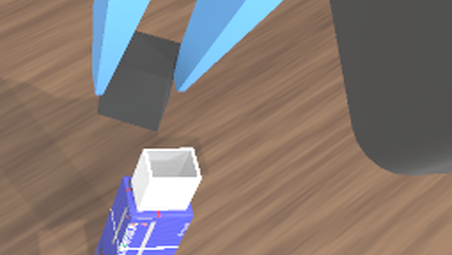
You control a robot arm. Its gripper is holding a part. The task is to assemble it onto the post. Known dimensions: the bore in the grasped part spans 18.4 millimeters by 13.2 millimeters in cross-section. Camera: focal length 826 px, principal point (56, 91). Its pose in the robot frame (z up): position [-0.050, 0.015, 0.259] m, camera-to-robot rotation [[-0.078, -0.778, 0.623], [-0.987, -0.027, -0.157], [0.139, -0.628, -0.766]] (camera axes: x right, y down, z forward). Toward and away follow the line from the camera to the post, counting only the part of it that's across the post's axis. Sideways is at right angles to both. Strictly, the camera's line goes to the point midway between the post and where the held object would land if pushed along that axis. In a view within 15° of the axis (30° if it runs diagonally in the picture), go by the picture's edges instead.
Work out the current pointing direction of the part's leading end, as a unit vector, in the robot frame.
[0.00, -0.11, -0.99]
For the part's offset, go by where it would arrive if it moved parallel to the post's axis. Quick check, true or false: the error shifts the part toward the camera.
False
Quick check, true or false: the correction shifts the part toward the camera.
True
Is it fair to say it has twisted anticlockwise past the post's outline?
No
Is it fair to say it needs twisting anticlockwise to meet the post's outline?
Yes
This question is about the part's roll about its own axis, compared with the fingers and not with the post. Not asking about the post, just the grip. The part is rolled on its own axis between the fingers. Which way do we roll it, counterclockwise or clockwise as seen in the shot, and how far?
Counterclockwise, 27°
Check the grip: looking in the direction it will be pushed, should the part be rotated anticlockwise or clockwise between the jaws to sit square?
It should be rotated anticlockwise between the jaws.
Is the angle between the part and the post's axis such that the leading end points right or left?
right
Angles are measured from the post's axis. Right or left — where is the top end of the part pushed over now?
It is pushed over to the left.
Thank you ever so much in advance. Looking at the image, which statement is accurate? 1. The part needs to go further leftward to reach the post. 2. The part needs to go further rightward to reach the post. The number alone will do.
2
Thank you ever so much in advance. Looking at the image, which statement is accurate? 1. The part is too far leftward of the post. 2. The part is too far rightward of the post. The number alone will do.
1
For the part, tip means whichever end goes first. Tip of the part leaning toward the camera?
No
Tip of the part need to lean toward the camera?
Yes
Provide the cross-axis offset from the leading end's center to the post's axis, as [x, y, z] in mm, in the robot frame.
[-20.9, -10.8, 0.0]
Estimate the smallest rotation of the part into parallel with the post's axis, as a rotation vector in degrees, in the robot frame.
[6, 0, 0]
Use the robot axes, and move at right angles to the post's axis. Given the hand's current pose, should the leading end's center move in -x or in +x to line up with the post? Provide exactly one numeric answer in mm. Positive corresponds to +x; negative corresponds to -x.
-20.9
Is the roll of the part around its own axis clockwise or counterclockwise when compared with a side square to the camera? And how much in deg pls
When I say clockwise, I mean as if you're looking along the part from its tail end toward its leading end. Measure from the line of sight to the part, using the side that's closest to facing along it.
9 degrees clockwise
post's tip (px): (172, 163)
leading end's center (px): (133, 106)
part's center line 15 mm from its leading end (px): (138, 77)
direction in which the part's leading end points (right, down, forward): [-0.03, 0.63, 0.78]
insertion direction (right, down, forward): [-0.14, 0.63, 0.77]
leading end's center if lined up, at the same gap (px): (174, 157)
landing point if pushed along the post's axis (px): (131, 112)
